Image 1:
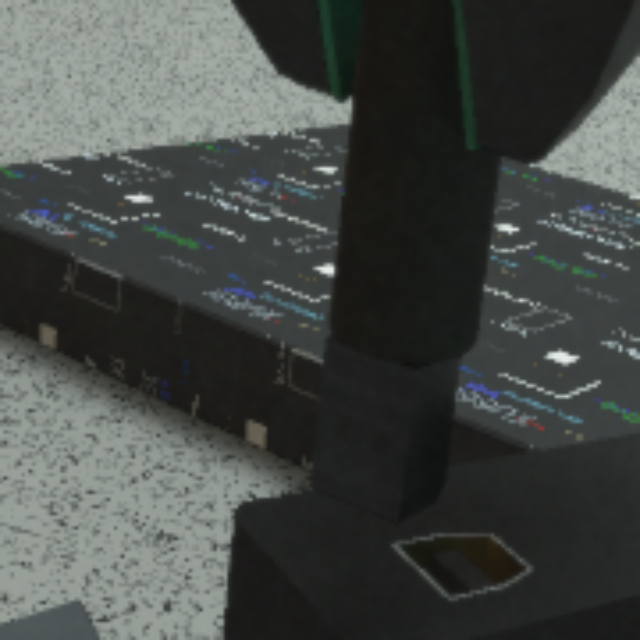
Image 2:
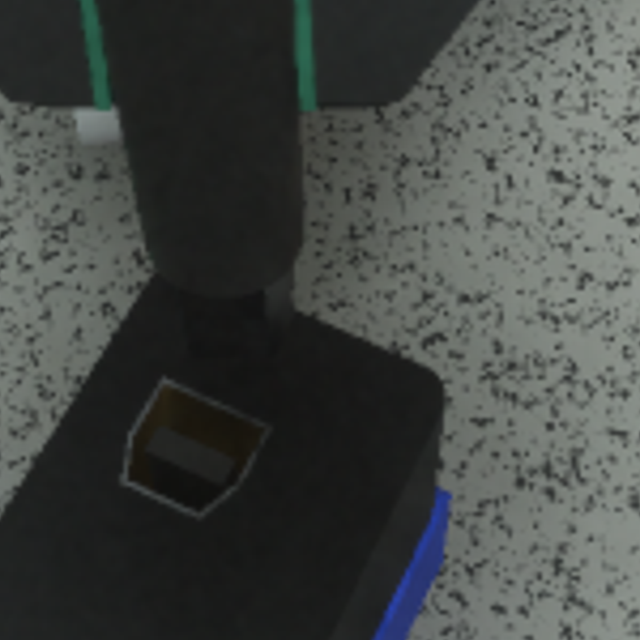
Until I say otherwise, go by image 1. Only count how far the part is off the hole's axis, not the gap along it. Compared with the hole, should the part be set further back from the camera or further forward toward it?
Further back

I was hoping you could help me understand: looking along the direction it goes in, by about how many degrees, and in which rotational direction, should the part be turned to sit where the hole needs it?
24° clockwise

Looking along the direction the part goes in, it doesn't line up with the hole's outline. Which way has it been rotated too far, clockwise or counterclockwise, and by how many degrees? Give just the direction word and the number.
counterclockwise 24

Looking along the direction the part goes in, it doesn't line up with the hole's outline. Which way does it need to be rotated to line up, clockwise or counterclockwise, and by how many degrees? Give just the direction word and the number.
clockwise 24

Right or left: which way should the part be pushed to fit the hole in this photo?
It should be pushed to the right.

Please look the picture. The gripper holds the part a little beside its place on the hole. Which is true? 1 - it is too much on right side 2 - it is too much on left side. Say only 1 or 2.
2
